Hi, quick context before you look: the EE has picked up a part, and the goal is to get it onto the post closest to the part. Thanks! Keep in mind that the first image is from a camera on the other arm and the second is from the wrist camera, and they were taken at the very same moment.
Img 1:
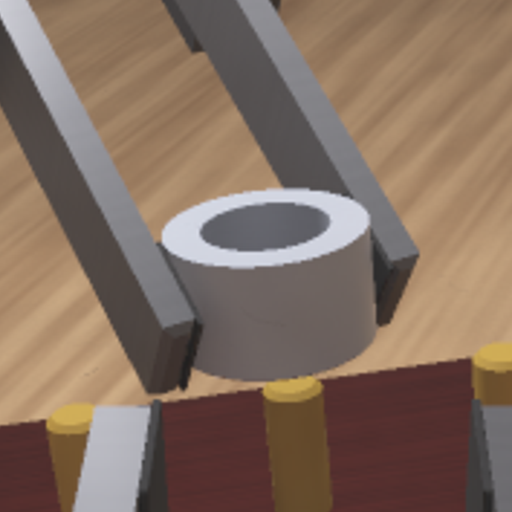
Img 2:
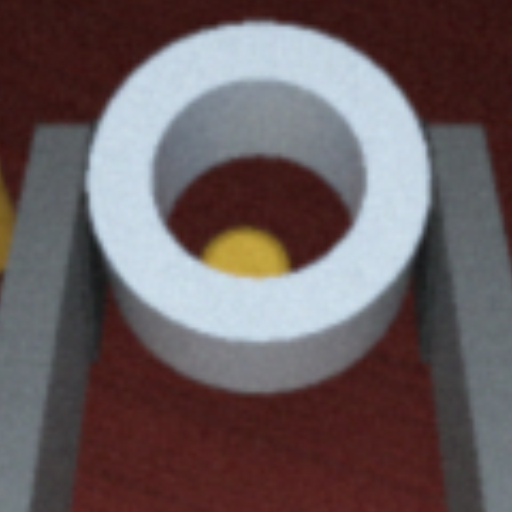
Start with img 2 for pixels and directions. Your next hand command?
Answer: It's lined up and straight, so push it straight on.
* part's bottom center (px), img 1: (276, 337)
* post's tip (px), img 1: (291, 382)
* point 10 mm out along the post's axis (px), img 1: (285, 319)
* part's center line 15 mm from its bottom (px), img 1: (266, 238)
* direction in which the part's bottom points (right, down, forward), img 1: [0.07, 0.86, 0.51]
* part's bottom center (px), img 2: (259, 244)
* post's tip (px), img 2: (244, 267)
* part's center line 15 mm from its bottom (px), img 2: (258, 183)
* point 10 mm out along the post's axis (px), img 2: (242, 231)
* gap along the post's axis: 7 mm
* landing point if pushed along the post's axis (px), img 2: (259, 270)
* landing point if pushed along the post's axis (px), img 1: (281, 384)
